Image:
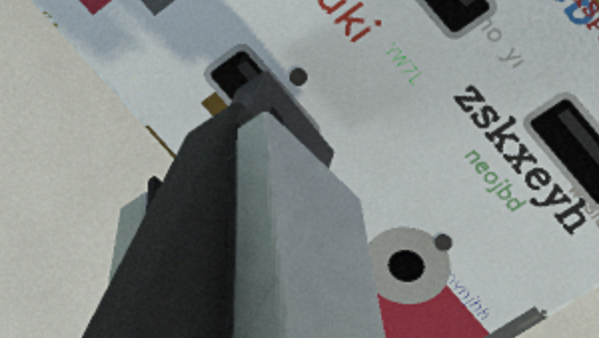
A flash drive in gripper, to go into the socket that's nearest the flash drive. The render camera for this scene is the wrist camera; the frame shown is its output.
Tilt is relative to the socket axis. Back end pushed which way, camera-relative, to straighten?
Toward the camera.
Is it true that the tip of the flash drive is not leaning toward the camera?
No
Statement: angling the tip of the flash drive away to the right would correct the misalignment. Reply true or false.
false
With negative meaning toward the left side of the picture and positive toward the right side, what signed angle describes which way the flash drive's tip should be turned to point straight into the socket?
-2°
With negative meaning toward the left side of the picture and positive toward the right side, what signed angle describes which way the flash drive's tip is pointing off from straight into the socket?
+2°
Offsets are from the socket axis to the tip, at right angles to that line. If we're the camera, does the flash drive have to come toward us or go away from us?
away from us
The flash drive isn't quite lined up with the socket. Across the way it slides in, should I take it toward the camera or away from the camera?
away
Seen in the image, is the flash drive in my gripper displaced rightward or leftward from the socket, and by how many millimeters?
Rightward, 3.1 mm
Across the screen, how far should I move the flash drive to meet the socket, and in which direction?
3.1 mm to the left
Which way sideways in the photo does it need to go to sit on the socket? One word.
left
